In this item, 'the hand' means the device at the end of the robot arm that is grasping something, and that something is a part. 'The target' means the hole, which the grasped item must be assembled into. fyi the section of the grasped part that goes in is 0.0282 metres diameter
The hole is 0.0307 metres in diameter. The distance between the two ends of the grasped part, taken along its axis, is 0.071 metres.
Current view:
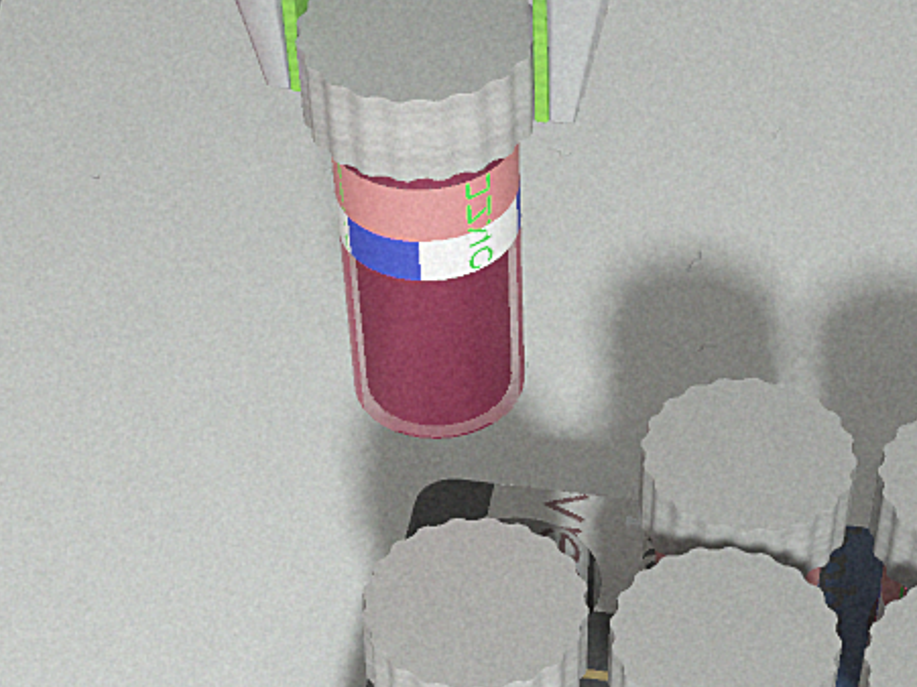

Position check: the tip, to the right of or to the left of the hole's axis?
Left

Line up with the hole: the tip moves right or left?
Right

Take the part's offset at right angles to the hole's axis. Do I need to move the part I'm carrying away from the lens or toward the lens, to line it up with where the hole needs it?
I need to move it toward the lens.

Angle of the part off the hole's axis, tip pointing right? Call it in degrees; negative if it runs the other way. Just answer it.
1.2

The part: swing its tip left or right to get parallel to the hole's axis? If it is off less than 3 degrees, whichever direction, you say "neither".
neither

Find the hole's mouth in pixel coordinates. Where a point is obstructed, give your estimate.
(515, 581)

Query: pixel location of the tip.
(439, 381)

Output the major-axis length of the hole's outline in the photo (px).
171

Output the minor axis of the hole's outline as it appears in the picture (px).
130

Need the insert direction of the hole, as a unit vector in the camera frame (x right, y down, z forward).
[0.01, 0.70, 0.71]

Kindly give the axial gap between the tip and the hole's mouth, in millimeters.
47

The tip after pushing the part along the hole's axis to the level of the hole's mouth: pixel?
(445, 568)
